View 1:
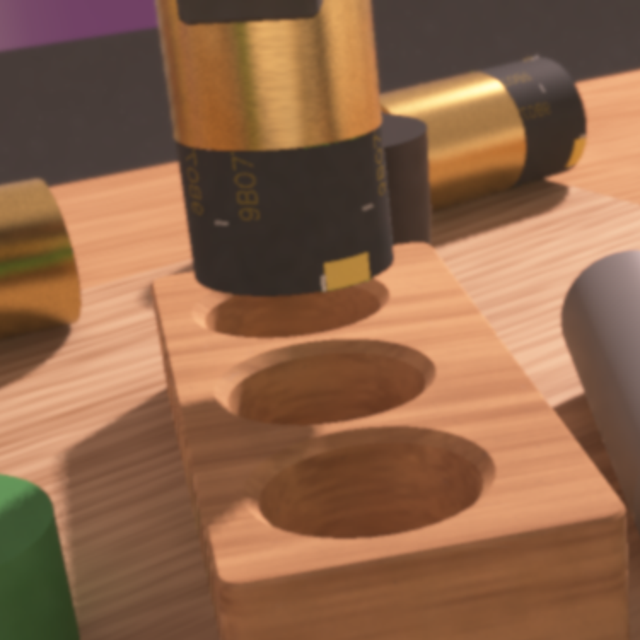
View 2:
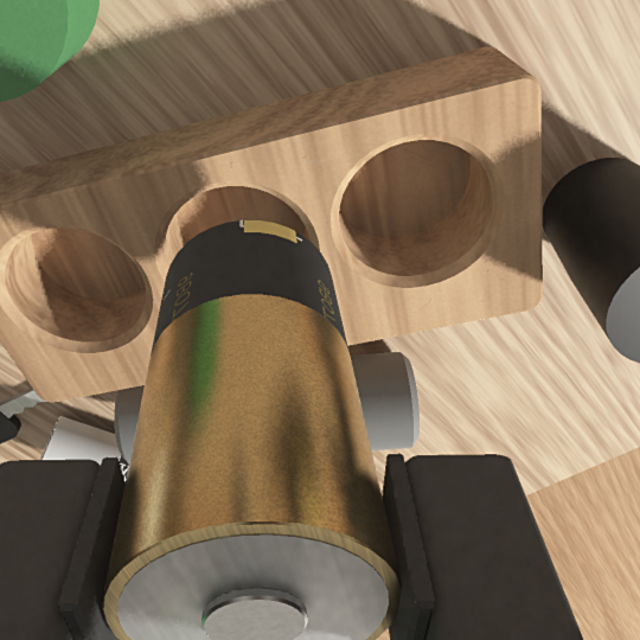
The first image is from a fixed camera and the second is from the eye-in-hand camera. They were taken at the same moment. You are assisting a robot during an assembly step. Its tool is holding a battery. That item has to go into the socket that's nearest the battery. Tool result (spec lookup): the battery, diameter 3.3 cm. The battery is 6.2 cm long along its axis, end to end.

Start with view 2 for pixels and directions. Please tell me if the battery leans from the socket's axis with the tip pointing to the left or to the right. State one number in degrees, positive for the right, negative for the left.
-3
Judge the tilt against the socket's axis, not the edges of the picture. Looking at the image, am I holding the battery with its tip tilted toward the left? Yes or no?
Yes
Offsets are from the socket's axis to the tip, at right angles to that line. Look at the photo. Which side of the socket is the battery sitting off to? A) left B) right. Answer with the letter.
B
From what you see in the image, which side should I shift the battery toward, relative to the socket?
The left
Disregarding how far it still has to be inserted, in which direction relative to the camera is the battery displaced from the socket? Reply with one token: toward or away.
toward
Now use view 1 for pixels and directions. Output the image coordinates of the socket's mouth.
(326, 379)
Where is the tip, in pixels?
(295, 268)
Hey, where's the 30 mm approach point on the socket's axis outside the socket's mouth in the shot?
(306, 209)
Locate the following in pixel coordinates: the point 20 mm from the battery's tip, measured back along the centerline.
(281, 149)
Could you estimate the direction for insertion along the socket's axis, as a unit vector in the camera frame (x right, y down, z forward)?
[0.04, 0.90, 0.44]
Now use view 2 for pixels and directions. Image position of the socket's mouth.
(237, 257)
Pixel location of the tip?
(249, 292)
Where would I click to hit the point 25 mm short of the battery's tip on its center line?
(250, 382)
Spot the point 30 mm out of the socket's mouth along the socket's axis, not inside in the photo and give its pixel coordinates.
(227, 343)
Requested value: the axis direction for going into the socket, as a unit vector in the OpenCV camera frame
[0.01, -0.56, 0.83]
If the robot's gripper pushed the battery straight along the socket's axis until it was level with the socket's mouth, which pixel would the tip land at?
(253, 244)
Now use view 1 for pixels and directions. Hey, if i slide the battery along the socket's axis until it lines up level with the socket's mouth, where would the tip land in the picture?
(308, 372)
